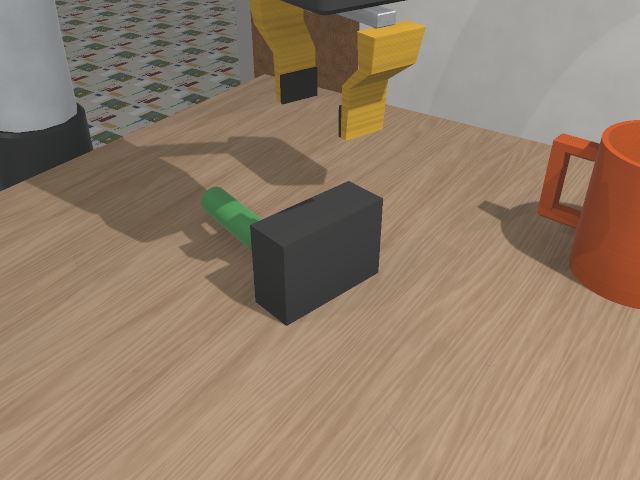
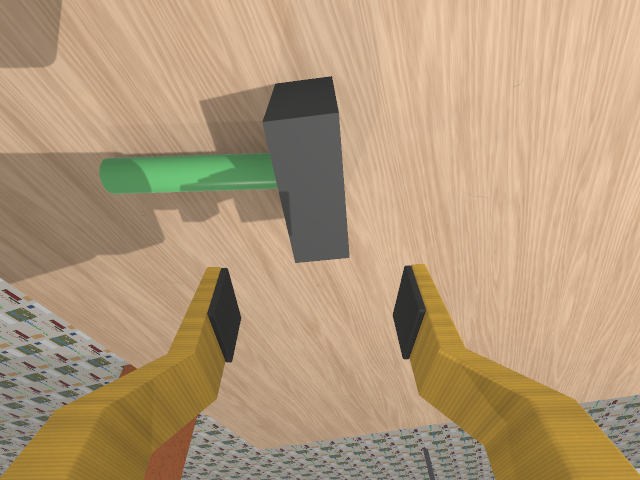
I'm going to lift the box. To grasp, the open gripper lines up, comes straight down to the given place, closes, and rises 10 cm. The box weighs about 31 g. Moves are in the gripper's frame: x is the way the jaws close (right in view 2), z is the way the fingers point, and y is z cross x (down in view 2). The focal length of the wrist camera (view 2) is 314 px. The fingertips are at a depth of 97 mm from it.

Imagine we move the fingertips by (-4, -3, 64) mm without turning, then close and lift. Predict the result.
It's held firmly, and lifts cleanly.

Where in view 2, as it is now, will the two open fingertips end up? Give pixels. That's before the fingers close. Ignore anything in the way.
(251, 179) and (360, 178)

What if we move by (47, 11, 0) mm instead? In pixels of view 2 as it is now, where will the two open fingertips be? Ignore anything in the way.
(382, 312) and (530, 310)

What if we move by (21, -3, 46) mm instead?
(305, 202) and (426, 200)

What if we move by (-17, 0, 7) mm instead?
(187, 277) and (341, 274)

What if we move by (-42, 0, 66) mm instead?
(172, 185) and (279, 183)
